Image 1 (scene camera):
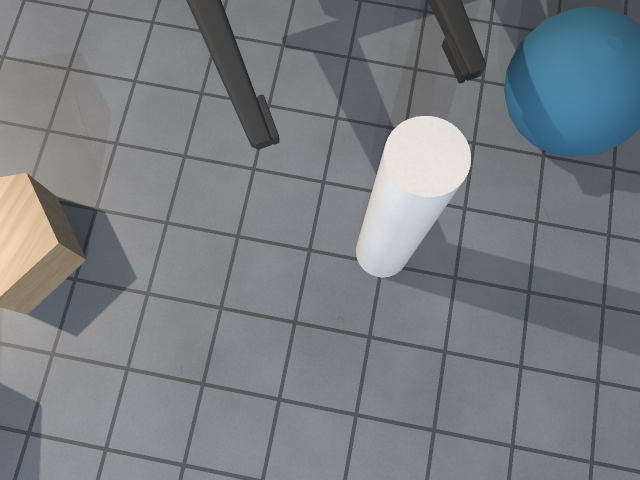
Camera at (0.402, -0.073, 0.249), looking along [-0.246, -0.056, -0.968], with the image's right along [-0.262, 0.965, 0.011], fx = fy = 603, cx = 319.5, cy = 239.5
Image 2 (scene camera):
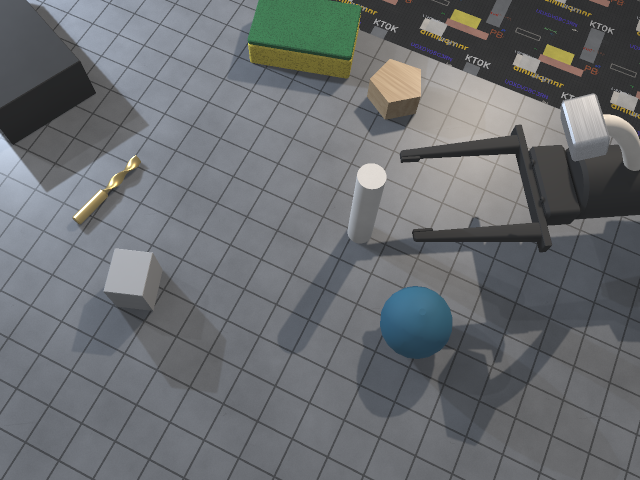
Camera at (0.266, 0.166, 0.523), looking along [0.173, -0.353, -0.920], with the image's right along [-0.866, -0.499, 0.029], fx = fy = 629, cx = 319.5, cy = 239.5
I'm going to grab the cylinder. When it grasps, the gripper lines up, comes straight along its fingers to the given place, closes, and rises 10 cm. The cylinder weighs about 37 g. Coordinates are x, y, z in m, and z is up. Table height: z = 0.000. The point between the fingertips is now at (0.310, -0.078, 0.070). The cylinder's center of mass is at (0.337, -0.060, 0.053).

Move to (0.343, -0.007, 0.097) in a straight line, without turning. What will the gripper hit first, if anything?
The cylinder
